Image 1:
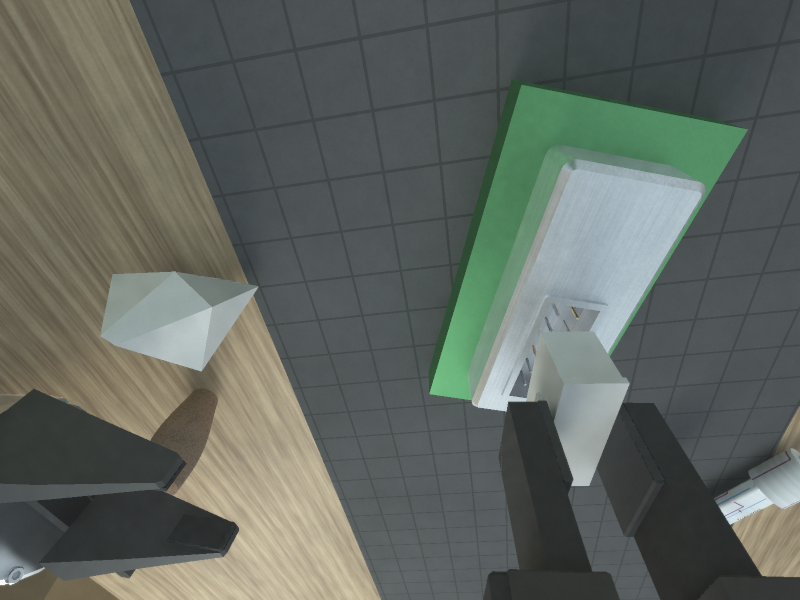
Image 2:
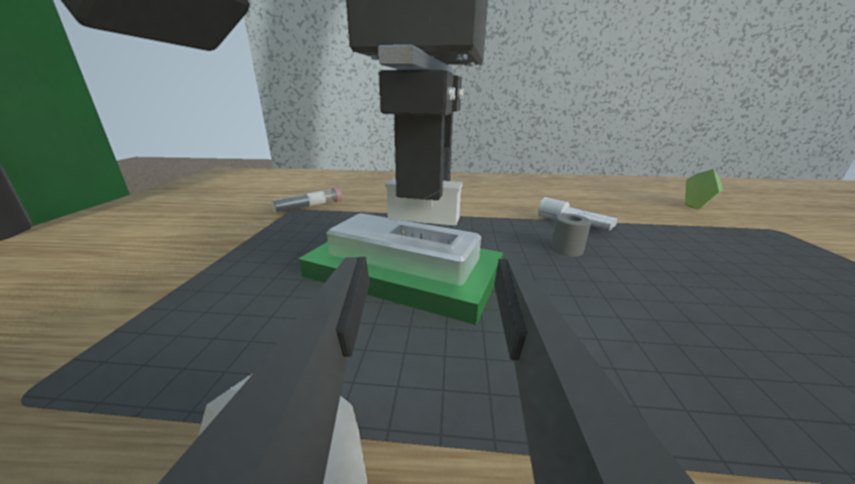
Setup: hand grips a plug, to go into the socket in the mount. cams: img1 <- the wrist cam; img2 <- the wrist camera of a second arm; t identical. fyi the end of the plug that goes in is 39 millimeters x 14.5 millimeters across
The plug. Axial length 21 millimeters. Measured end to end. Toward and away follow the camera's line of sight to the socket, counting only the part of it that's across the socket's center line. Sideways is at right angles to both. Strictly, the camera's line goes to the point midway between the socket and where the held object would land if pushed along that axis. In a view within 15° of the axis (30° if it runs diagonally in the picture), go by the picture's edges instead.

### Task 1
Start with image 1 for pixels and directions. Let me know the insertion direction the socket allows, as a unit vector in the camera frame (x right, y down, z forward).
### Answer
[0.04, -0.56, 0.83]
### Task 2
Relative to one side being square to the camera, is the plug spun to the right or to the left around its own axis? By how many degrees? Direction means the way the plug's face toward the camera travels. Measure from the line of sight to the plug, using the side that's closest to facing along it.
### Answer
right, 25.7 degrees
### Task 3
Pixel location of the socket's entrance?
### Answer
[551, 356]
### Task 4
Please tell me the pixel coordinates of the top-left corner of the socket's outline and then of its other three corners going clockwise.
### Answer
[551, 303], [600, 311], [550, 401], [509, 395]
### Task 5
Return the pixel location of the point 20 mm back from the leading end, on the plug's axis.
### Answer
[576, 437]
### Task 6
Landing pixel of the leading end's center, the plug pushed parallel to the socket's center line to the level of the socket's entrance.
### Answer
[544, 358]
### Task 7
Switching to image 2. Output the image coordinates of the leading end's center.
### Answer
[424, 218]
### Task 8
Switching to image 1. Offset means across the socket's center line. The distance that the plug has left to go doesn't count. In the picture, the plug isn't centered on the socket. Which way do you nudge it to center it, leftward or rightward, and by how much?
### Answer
Rightward, 2 mm
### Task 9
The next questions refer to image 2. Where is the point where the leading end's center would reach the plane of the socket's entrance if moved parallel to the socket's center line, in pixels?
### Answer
[424, 235]
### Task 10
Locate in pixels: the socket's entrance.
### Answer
[423, 234]
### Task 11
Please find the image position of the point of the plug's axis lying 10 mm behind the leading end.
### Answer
[424, 201]
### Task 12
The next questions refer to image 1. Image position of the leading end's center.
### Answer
[553, 382]
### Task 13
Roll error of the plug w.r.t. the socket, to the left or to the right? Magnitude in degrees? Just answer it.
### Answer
left, 10.9 degrees
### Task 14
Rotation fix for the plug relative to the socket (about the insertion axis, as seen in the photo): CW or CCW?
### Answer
CW
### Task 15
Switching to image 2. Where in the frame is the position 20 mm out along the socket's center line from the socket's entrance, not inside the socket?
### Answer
[423, 202]
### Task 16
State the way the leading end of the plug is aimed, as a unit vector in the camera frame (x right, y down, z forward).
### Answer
[-0.01, 0.92, 0.40]
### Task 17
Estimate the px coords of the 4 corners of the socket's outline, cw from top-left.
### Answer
[388, 233], [400, 224], [459, 235], [450, 244]
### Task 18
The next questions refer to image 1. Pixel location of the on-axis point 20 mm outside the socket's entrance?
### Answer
[570, 404]
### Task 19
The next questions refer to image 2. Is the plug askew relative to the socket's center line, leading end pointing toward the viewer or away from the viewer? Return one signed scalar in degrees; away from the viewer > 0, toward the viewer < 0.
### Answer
-1.4
